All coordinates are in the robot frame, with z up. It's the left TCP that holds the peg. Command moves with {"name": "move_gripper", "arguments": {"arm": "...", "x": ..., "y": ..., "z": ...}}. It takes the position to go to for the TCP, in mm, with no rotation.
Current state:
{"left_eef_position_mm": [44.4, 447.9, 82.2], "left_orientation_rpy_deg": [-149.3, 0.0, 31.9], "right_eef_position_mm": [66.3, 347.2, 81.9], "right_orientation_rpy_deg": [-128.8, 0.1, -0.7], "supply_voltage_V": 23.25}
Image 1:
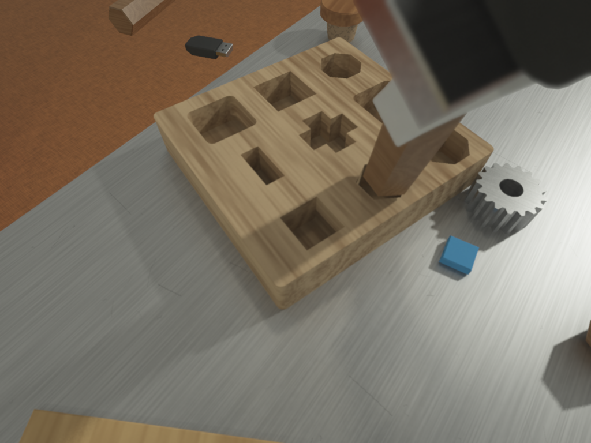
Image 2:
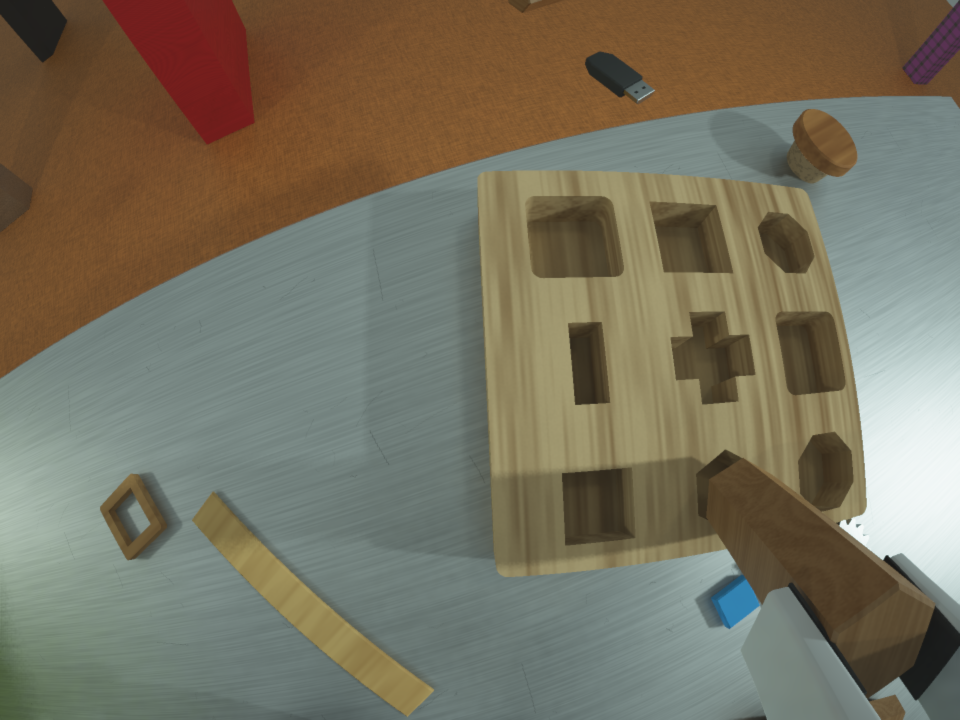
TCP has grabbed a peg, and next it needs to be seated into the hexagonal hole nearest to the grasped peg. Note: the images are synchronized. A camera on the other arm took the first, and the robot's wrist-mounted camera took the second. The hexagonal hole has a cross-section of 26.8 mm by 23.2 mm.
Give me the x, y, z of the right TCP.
[66.3, 347.2, 81.9]

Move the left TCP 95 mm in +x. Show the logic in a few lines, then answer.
Now at [44.4, 447.9, 82.2]
Move by [95.0, 0.0, 0.0]
x: 44.4 + 95.0 = 139.4
y: 447.9 + 0.0 = 447.9
z: 82.2 + 0.0 = 82.2
Final answer: {"name": "move_gripper", "arguments": {"arm": "left", "x": 139.4, "y": 447.9, "z": 82.2}}

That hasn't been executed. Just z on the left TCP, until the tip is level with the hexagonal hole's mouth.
{"name": "move_gripper", "arguments": {"arm": "left", "x": 44.4, "y": 447.9, "z": 77.1}}
